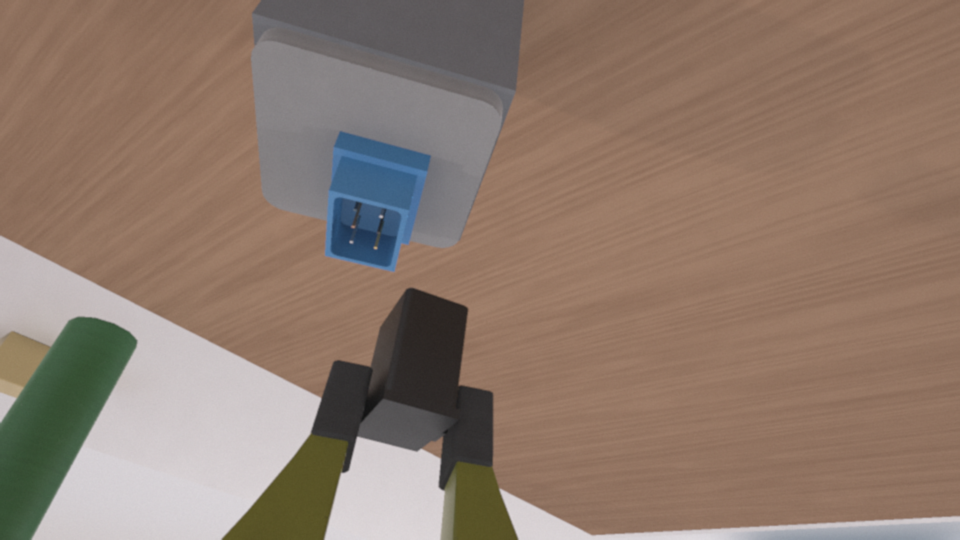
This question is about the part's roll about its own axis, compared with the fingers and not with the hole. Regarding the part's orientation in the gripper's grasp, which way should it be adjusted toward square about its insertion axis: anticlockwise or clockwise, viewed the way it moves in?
Anticlockwise
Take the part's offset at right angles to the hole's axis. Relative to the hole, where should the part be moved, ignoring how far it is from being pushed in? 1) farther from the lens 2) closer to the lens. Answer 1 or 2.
2
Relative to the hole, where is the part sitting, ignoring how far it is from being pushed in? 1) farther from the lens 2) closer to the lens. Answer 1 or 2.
1
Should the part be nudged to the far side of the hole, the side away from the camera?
No
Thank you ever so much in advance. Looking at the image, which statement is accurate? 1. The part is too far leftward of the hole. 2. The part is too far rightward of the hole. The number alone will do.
2
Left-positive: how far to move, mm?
17.5 mm
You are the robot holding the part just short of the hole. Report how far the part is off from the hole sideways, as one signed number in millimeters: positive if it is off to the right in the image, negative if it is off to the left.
+17.5 mm
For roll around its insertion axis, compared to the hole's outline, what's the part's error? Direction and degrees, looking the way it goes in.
Clockwise 11°
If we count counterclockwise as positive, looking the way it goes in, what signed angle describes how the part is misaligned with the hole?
-11°
